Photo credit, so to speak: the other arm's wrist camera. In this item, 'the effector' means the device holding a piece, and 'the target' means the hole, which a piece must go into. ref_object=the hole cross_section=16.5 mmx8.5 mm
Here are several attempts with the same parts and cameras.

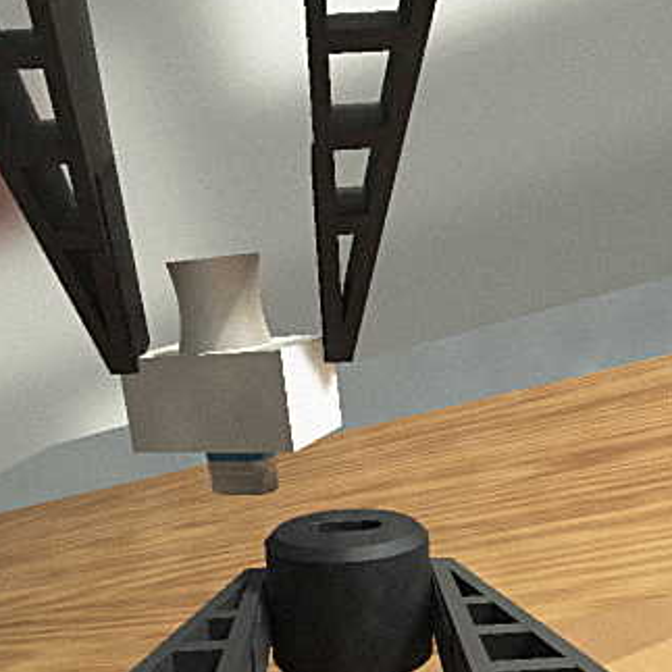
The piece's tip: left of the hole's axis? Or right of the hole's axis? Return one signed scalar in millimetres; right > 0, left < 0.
-20
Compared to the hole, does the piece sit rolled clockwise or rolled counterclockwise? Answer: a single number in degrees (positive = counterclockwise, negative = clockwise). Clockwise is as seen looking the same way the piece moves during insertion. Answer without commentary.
-25
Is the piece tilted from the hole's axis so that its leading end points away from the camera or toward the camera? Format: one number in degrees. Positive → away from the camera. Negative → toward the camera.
3
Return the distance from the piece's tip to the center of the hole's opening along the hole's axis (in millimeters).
9 mm

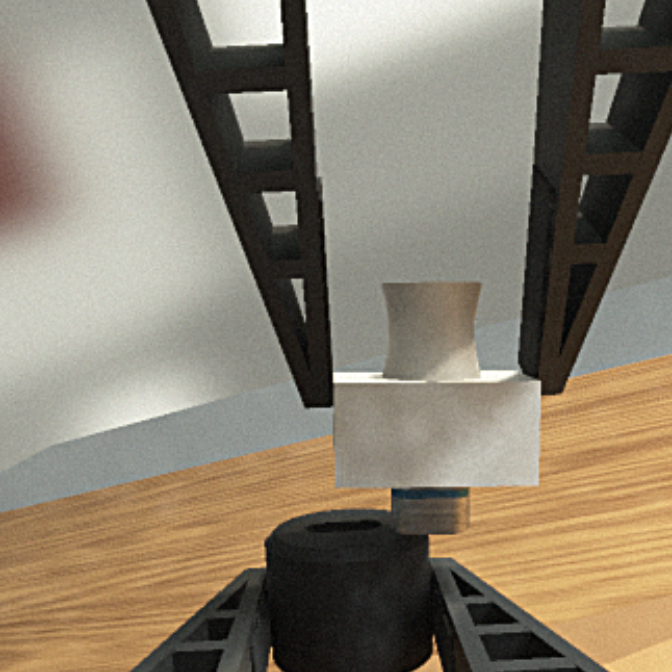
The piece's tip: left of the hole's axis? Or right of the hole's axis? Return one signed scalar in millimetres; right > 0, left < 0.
18
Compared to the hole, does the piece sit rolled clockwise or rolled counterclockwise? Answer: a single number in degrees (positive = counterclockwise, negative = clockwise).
0
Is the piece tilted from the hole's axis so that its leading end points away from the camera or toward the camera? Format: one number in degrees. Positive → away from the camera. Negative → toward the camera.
0
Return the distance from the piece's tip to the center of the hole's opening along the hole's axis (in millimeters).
2 mm

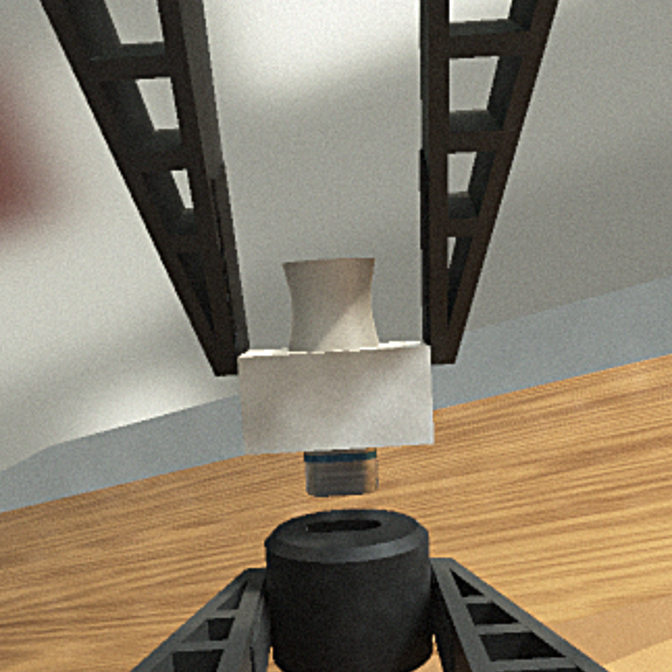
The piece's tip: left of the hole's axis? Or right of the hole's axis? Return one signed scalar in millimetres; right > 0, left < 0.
0
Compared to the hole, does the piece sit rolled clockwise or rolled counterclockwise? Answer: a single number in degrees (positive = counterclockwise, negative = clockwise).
0
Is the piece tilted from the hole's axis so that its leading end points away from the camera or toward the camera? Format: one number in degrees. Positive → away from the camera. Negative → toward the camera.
0
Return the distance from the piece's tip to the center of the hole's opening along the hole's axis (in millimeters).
7 mm

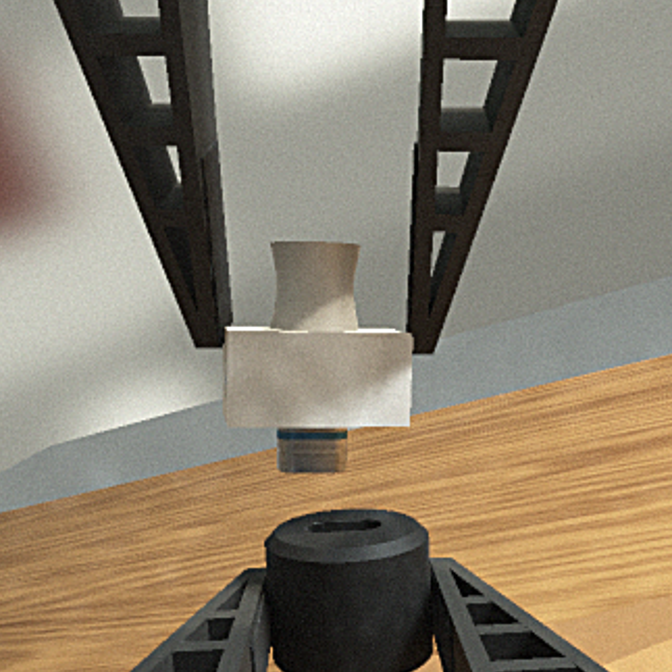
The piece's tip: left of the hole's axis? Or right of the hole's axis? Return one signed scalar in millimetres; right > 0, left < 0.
-6
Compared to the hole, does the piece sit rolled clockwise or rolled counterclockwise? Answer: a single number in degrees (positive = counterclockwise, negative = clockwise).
11
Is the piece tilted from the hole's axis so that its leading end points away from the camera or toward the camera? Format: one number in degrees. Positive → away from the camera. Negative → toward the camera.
0
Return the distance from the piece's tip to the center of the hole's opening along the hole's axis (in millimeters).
11 mm

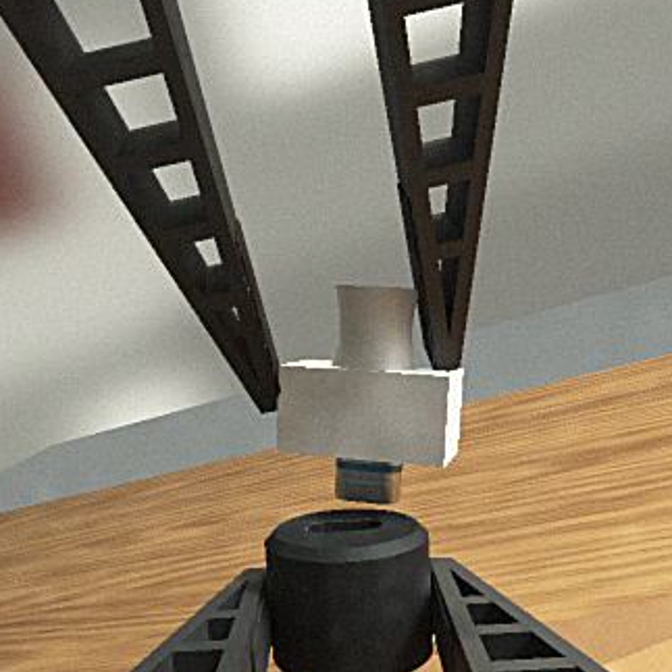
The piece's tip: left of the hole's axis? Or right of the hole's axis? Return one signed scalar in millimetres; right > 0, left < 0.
6
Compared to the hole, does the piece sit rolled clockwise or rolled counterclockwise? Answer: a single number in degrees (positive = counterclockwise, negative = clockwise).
-16
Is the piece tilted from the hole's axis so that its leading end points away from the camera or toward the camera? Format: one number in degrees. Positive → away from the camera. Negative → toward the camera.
0
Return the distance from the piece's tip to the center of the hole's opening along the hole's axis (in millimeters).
2 mm

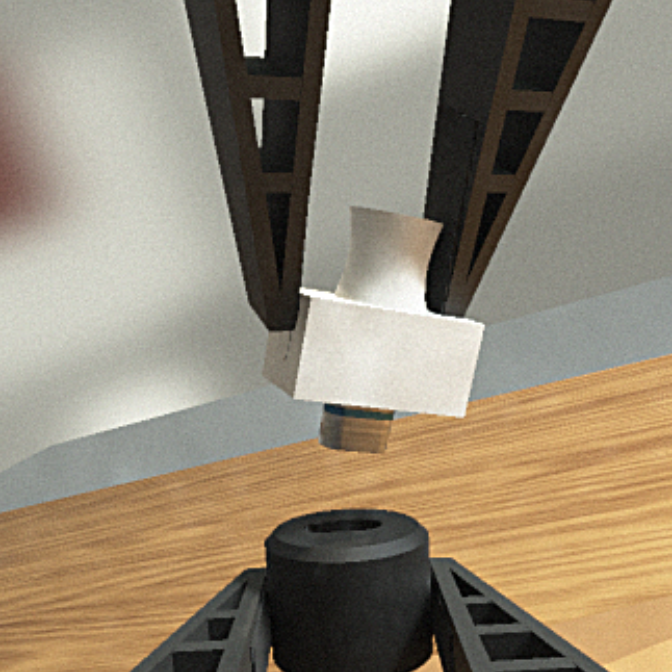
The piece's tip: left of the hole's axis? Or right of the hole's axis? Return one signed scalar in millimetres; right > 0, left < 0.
3
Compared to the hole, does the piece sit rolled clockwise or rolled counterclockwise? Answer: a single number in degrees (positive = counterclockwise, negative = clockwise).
21
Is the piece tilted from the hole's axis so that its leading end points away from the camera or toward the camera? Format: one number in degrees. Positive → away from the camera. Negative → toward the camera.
4
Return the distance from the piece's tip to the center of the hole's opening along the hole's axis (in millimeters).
17 mm

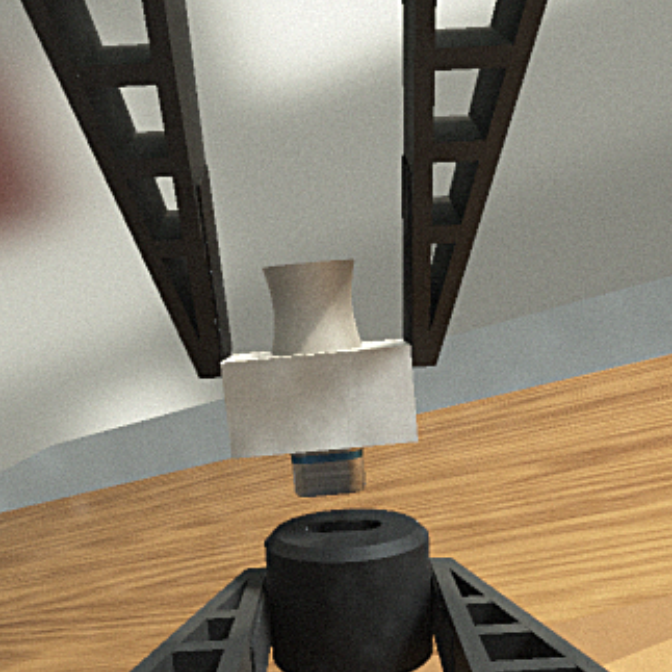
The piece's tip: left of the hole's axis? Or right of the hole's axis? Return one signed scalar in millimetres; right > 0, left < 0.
-2
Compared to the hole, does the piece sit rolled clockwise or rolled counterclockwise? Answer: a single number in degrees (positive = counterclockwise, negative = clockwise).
0
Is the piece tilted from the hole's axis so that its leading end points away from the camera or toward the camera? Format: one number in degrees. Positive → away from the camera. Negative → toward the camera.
1
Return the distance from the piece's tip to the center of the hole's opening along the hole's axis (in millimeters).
7 mm

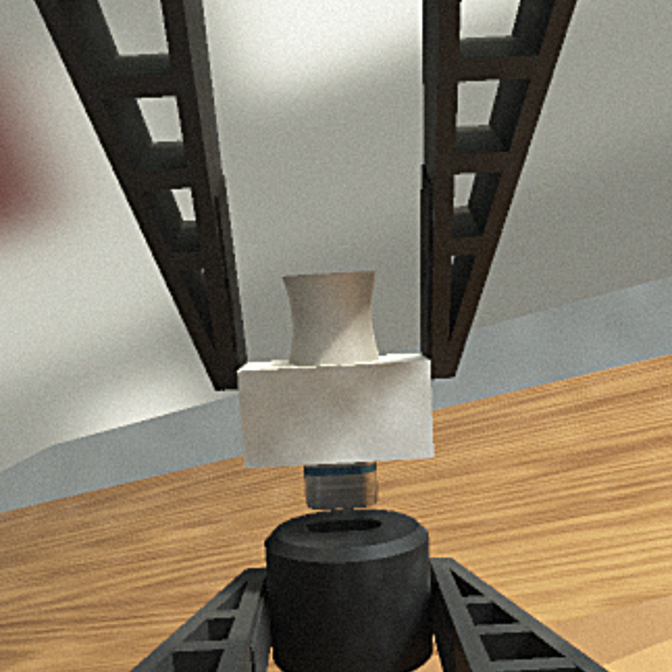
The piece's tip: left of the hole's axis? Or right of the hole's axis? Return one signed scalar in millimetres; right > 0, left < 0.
0
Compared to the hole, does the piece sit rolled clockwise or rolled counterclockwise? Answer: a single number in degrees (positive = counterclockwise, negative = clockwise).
0
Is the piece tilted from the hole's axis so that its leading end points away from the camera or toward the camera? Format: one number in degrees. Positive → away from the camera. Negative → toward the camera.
0
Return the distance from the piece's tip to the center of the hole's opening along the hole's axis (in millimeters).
5 mm
